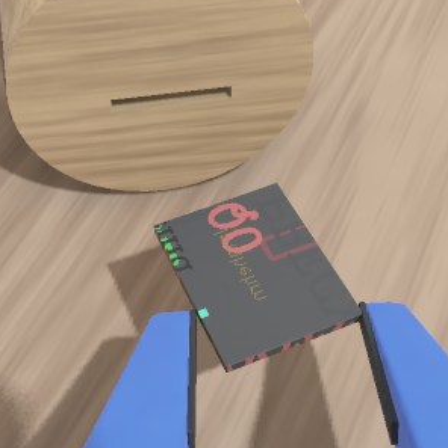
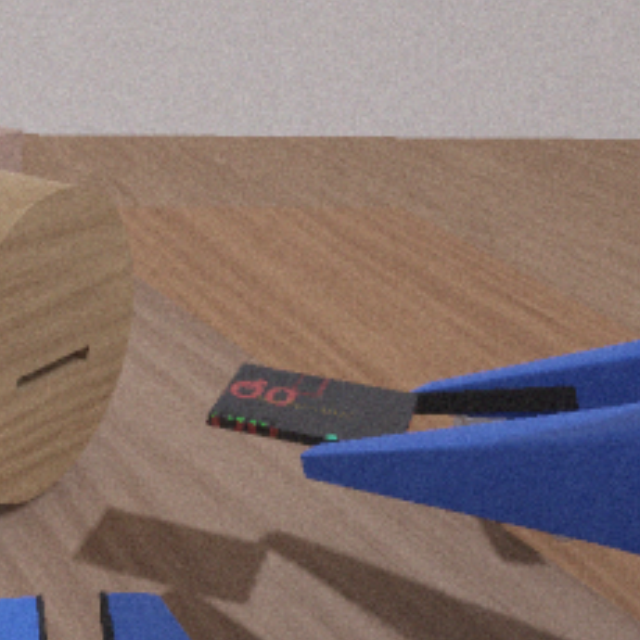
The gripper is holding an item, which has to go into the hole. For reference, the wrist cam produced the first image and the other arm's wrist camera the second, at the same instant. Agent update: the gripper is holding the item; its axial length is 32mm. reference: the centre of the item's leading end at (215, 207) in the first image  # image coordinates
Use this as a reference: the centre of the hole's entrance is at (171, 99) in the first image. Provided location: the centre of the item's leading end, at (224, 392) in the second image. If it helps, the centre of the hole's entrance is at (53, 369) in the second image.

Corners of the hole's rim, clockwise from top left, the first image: (110, 100), (231, 86), (231, 98), (111, 112)
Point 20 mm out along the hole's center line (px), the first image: (189, 165)
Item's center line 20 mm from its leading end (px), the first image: (263, 288)
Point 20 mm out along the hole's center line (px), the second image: (142, 395)
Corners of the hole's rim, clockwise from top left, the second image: (17, 378), (88, 345), (87, 361), (16, 395)
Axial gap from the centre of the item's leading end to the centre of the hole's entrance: 35.5 mm
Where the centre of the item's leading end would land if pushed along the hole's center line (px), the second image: (61, 346)
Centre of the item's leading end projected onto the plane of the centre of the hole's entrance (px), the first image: (181, 82)
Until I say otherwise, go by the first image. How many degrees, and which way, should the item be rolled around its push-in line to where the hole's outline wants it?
4° clockwise.
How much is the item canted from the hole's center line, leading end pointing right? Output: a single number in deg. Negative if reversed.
-12
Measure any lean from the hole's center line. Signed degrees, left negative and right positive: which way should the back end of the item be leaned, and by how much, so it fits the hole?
-12°
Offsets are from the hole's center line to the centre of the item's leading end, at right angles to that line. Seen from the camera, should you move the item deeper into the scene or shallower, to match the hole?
Deeper
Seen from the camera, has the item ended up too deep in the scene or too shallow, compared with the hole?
Too shallow
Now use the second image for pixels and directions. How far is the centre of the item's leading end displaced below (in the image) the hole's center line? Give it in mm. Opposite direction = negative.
-4.9
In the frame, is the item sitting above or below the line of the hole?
Above
